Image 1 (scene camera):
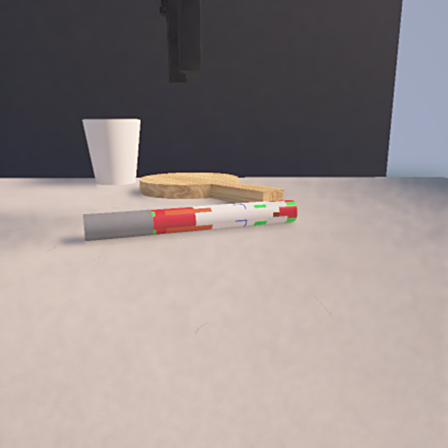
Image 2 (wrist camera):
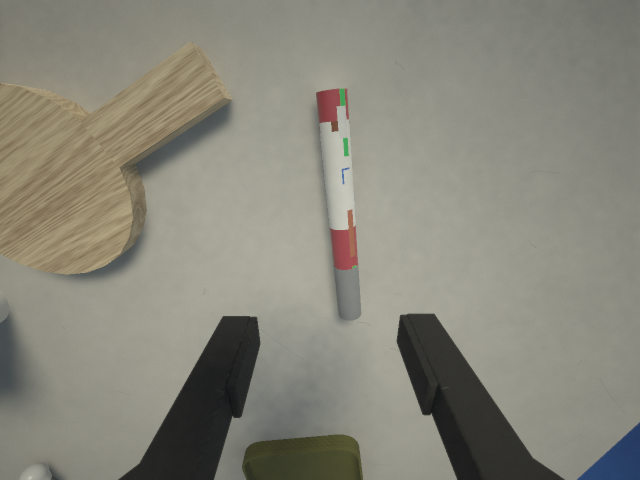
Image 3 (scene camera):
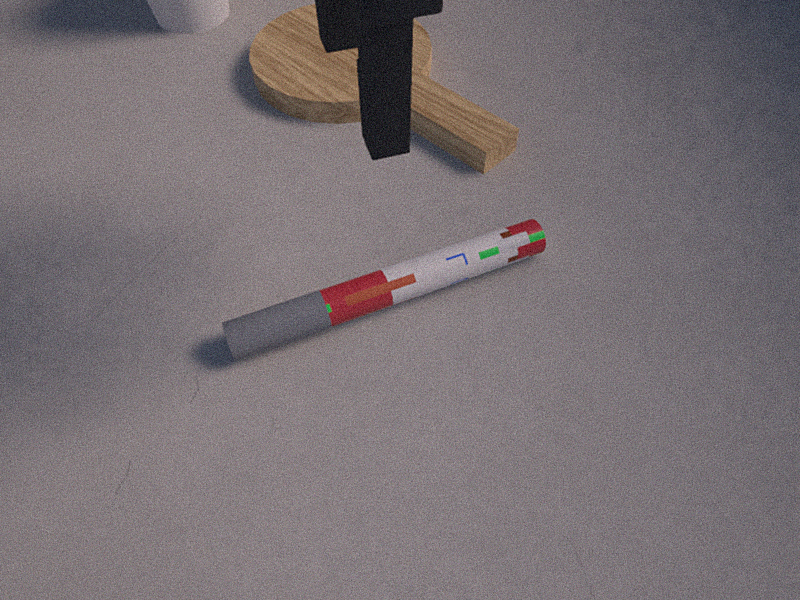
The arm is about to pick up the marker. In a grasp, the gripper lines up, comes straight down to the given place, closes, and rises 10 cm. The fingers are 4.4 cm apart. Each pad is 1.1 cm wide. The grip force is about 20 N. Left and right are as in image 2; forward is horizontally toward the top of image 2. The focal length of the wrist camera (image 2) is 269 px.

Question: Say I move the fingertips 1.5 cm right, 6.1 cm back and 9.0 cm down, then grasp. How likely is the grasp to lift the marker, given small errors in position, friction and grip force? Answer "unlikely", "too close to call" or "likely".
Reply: likely

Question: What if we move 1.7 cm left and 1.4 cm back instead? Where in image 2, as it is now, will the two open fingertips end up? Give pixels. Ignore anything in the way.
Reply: [213, 362] and [344, 360]

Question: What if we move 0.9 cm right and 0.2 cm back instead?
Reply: [289, 335] and [426, 333]

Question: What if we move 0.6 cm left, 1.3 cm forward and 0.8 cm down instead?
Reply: [242, 281] and [377, 279]

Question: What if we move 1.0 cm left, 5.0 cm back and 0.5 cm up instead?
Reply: [240, 444] and [358, 442]

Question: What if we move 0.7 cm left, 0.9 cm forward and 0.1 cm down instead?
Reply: [234, 303] and [378, 302]

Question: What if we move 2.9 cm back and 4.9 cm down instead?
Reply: [283, 307] and [366, 306]
